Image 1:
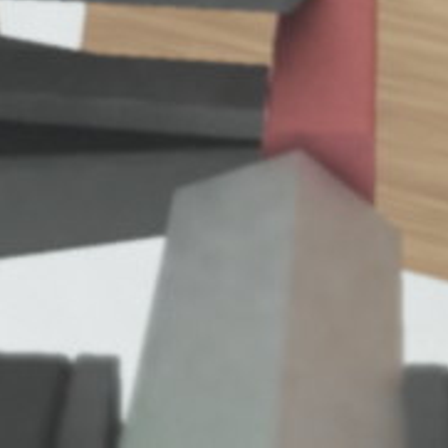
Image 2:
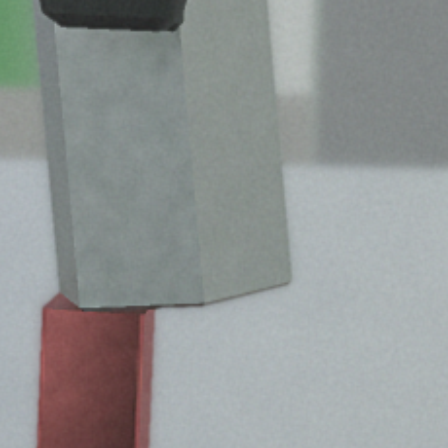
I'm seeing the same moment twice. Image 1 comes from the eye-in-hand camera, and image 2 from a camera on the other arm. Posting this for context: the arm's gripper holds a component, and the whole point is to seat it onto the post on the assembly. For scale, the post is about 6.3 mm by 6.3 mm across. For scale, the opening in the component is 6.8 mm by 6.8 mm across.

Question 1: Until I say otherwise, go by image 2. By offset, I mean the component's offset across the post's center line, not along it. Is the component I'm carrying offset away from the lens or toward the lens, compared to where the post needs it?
It's offset toward the lens.
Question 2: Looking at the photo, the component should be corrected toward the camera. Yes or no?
No
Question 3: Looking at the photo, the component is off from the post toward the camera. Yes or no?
Yes
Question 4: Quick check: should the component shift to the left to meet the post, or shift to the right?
It should shift to the left.
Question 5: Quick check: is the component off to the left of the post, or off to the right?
It's off to the right.
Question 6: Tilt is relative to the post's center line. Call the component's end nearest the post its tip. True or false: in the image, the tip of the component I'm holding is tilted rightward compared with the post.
True
